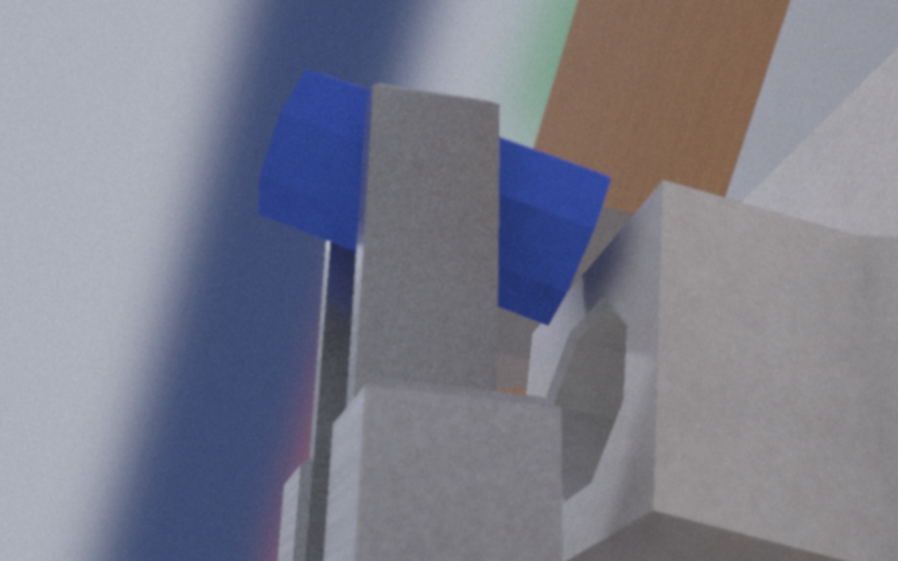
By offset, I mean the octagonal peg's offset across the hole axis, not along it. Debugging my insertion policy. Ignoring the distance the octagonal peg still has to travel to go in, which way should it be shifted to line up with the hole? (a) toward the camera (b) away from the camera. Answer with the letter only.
a

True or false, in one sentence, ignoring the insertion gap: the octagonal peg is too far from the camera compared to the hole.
True, it is too far from the camera.

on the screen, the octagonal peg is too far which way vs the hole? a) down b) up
b

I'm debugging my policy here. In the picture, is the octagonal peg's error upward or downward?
Upward

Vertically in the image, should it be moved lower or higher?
Lower

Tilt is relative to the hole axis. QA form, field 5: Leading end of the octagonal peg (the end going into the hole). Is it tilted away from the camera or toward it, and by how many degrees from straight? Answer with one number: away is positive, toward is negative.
-12°

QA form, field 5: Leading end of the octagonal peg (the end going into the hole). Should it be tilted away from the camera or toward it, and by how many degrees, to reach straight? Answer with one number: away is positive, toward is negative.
12°

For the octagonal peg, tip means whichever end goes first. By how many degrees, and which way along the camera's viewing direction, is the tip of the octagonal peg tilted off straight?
12° toward the camera

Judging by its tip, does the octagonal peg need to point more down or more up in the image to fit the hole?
up

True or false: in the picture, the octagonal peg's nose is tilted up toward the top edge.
False
